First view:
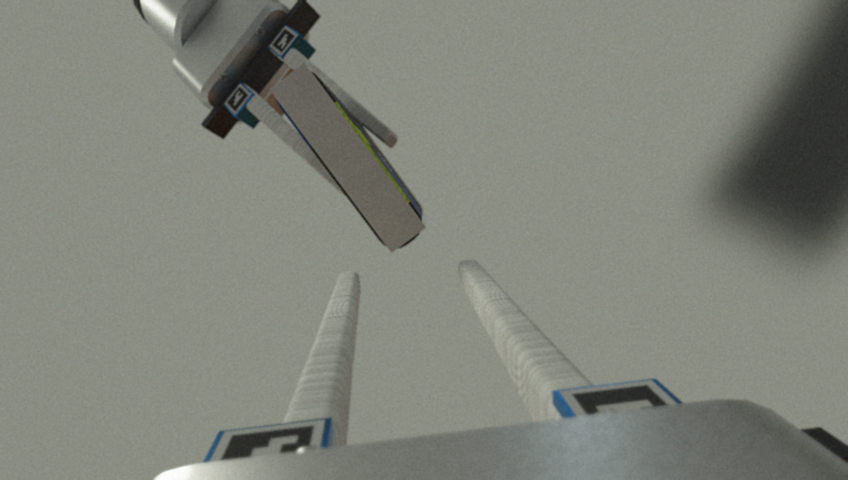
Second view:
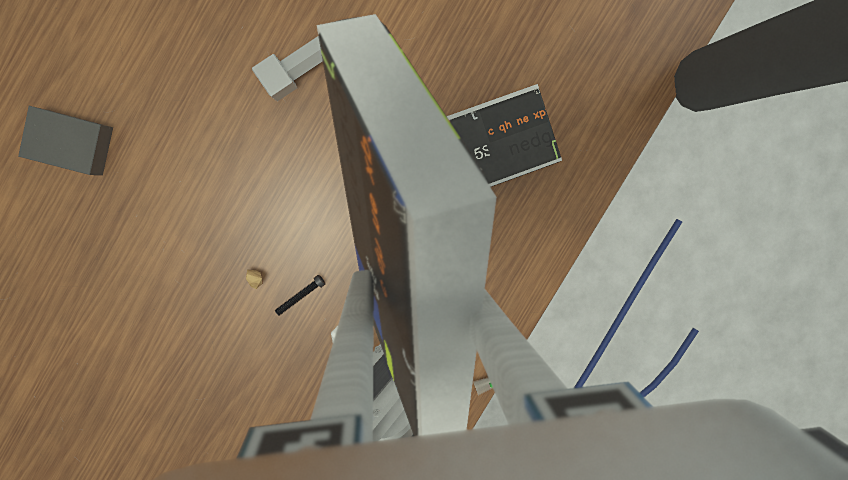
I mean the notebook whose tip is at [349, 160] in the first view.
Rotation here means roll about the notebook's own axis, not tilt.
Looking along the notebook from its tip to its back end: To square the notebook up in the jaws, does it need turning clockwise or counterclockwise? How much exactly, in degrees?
counterclockwise, 14°
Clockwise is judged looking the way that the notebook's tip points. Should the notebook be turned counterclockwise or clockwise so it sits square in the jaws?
clockwise
